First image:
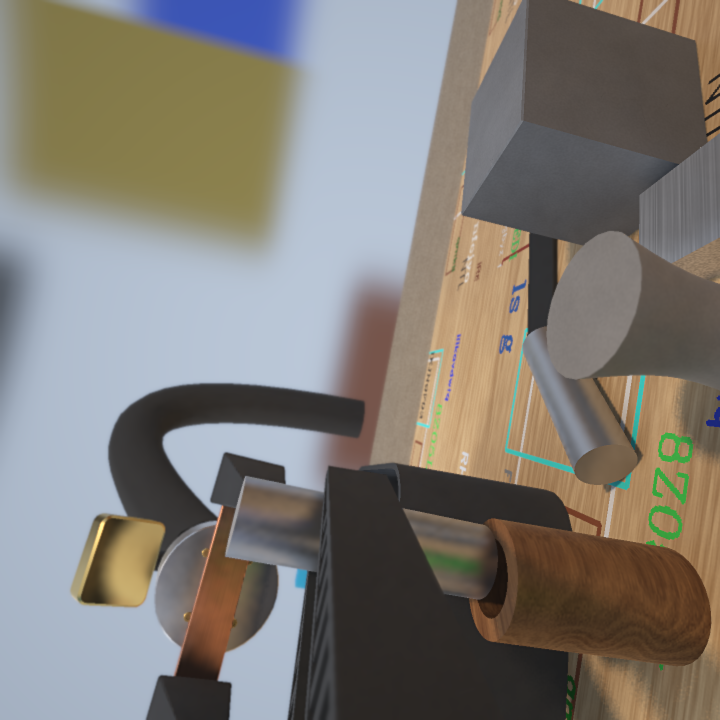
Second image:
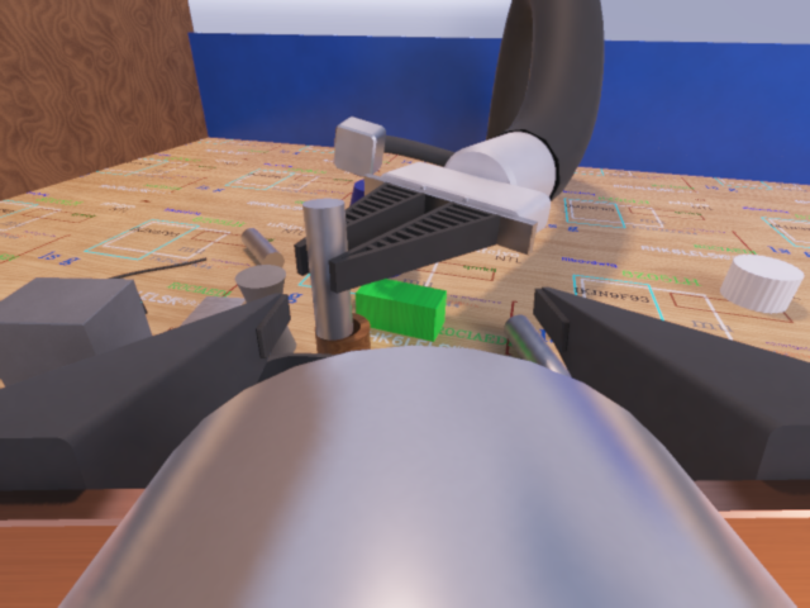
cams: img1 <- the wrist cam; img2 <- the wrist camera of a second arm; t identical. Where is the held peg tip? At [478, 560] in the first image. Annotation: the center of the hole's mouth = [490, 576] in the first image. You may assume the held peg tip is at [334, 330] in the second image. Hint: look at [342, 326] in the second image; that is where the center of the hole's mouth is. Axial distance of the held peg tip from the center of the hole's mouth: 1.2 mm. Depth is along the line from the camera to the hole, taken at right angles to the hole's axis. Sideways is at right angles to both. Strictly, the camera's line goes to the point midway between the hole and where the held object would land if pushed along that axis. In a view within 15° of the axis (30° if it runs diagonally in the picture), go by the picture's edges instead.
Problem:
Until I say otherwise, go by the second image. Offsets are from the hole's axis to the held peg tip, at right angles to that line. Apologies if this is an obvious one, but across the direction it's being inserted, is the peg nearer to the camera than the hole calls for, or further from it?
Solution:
nearer
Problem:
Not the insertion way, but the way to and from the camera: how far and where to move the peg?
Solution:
5 mm farther from the camera
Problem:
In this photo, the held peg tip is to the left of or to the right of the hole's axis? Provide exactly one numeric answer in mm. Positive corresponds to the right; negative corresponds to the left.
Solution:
-4
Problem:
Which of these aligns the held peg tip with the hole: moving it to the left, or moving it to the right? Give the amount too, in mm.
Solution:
Right, 4 mm
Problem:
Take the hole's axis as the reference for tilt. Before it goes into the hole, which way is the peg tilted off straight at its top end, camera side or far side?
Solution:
Far side
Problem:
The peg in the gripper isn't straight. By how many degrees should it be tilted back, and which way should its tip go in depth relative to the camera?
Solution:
6°, tip away from the camera
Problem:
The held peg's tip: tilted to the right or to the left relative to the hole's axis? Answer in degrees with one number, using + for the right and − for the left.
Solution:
1
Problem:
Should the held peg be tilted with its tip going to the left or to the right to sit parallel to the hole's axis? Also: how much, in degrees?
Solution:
Left, 1°
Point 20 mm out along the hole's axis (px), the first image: [421, 566]
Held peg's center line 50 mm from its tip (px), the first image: [313, 529]
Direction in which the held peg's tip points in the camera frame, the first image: [0.95, 0.25, 0.20]
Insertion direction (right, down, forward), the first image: [0.97, 0.20, 0.12]
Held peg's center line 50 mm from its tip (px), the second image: [327, 244]
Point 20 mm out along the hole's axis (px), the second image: [340, 296]
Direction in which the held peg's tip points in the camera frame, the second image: [0.01, 0.90, 0.43]
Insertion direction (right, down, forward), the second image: [-0.01, 0.86, 0.52]
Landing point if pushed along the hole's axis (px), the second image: [334, 332]
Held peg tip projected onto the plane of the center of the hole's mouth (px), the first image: [482, 561]
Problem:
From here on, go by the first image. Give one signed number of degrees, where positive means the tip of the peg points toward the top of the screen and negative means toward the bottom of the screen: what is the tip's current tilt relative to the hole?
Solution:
-2
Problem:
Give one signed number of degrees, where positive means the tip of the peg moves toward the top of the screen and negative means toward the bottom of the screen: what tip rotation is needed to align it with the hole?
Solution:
2
